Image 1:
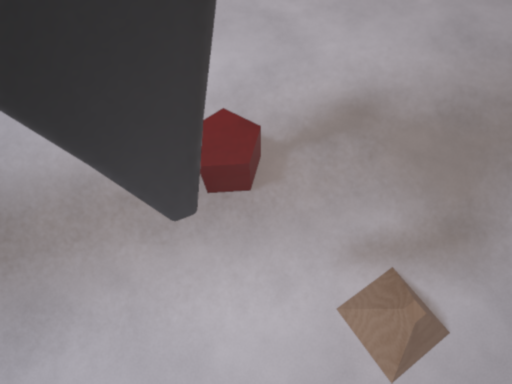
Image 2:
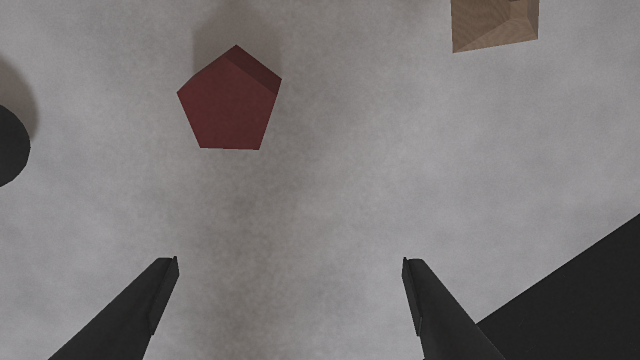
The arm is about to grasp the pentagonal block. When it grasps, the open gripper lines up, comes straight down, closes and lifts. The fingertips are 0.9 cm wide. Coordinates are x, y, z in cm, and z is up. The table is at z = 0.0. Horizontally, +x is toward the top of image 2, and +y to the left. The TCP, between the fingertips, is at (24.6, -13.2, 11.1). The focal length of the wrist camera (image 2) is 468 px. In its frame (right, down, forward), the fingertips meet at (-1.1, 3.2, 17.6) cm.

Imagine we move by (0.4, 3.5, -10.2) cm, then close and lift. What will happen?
The fingers miss it, and close on air.

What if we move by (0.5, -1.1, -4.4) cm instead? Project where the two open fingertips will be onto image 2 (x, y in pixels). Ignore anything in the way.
(226, 197) and (411, 198)

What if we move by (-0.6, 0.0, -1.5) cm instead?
(190, 255) and (395, 256)
